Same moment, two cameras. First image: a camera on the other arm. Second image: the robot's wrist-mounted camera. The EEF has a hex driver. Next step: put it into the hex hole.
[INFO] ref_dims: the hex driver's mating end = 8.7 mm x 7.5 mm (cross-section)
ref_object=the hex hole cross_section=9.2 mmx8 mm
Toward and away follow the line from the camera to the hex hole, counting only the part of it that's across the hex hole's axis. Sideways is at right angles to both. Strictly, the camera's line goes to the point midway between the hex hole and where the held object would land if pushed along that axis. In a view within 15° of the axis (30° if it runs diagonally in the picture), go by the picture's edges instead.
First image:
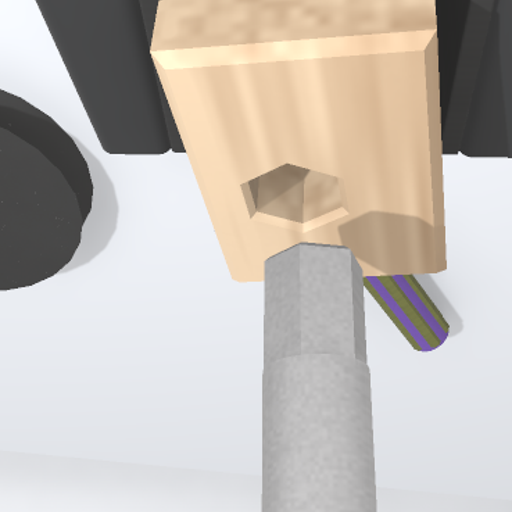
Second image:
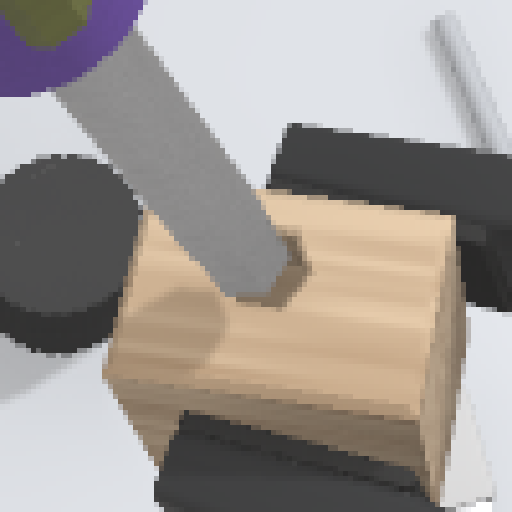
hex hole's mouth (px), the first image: (295, 199)
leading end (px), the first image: (313, 260)
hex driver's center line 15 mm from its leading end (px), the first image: (317, 433)
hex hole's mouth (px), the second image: (264, 266)
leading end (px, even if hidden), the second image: (250, 260)
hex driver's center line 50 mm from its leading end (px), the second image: (89, 53)
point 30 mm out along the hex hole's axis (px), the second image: (225, 153)
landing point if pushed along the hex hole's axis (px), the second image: (258, 282)
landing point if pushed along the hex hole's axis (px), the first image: (315, 200)
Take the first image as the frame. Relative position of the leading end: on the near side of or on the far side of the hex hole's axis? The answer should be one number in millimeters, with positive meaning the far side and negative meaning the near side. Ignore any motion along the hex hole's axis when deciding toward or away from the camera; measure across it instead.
0.0
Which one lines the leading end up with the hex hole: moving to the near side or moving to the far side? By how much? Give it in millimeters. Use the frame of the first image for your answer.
0.0 mm
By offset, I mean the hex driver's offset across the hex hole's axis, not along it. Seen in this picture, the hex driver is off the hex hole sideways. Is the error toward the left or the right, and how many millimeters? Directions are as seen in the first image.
Toward the right, 1.8 mm
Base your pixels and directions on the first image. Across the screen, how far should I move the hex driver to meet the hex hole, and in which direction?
1.8 mm to the left
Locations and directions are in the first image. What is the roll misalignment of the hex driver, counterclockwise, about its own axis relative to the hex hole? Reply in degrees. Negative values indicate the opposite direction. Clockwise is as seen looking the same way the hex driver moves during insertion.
8.5
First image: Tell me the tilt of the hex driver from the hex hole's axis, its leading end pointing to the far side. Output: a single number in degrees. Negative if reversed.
-7.9
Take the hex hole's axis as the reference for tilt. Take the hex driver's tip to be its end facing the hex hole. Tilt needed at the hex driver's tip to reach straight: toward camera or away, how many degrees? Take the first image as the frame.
Away, 7.9°
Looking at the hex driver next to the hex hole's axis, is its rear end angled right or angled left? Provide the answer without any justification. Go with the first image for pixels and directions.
right
